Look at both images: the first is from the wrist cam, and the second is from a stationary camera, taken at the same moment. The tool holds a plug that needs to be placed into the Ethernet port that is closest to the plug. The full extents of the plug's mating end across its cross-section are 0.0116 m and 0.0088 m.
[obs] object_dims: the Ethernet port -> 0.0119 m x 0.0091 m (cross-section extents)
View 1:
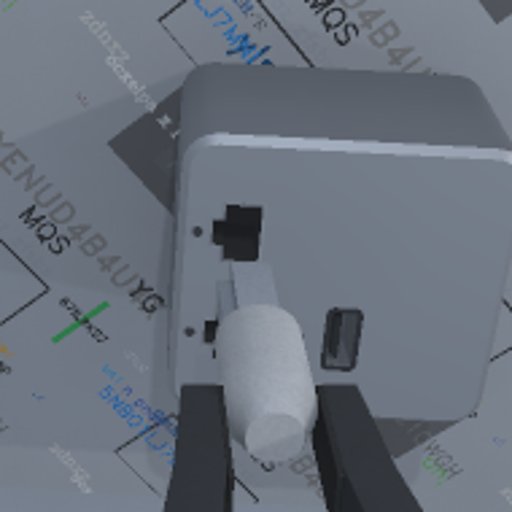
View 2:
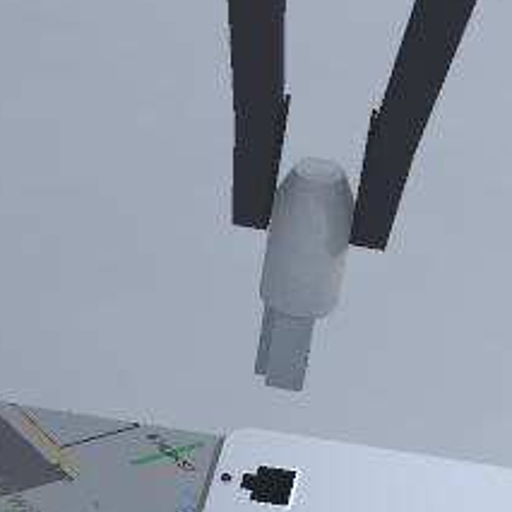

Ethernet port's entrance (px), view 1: (242, 233)
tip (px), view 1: (248, 291)
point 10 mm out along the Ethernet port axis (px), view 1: (244, 259)
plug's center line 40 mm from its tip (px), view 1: (275, 436)
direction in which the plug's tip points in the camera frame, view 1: [0.00, -0.45, 0.89]
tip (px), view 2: (286, 372)
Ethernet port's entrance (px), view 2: (272, 485)
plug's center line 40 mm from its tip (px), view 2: (319, 171)
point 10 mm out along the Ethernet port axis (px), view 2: (278, 438)
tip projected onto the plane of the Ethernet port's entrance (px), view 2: (274, 482)
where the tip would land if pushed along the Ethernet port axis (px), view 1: (242, 228)
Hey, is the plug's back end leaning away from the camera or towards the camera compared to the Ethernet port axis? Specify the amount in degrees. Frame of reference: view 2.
0 deg
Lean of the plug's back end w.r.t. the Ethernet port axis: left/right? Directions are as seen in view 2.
right
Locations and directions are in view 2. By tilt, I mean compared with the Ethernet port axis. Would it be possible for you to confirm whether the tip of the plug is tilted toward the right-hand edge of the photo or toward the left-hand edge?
It is tilted toward the left-hand edge.
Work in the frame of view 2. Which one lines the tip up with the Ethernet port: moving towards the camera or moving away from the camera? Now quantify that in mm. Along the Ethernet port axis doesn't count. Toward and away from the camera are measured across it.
towards, 1 mm
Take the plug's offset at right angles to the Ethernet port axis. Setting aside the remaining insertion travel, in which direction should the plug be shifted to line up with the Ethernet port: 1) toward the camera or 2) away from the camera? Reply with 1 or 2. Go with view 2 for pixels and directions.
1
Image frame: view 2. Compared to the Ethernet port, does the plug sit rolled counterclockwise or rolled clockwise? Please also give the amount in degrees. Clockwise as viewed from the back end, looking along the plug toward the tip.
counterclockwise, 2 deg
